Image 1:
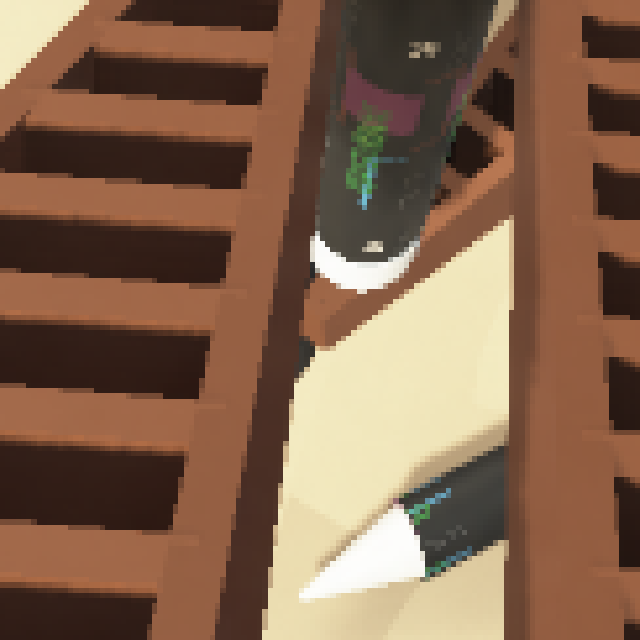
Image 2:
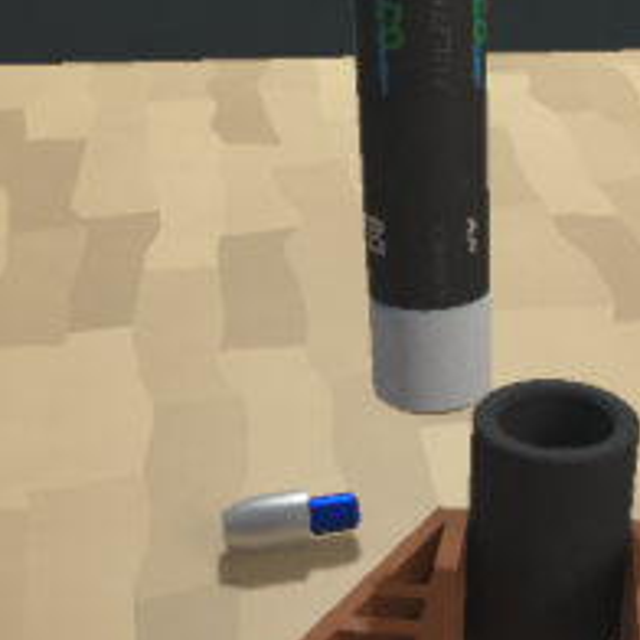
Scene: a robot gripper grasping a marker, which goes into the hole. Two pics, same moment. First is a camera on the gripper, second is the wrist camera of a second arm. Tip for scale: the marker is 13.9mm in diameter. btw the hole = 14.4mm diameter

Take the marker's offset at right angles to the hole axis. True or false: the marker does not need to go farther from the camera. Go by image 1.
False

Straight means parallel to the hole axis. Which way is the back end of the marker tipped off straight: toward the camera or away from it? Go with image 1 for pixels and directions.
The back end is tipped toward the camera.

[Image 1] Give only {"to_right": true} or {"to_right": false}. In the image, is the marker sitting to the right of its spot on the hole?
{"to_right": true}
